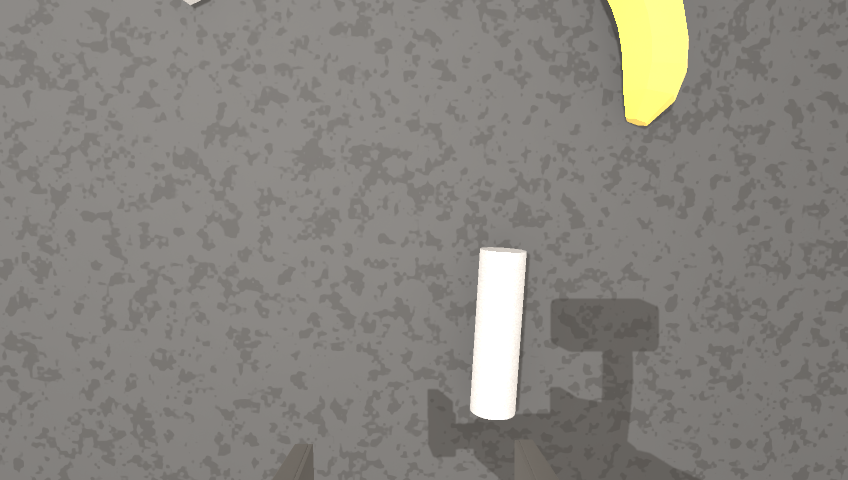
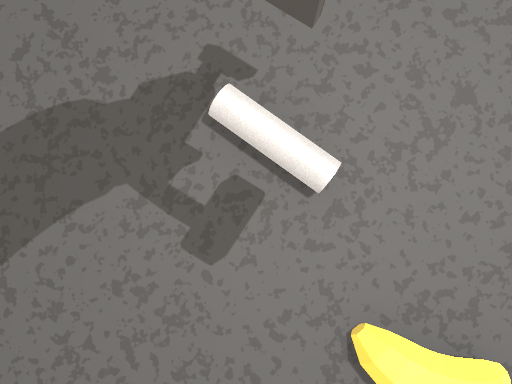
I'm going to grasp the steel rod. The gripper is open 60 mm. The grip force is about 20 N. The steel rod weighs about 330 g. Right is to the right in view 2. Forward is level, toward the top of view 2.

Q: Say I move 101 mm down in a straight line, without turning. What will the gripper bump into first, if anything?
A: Nothing
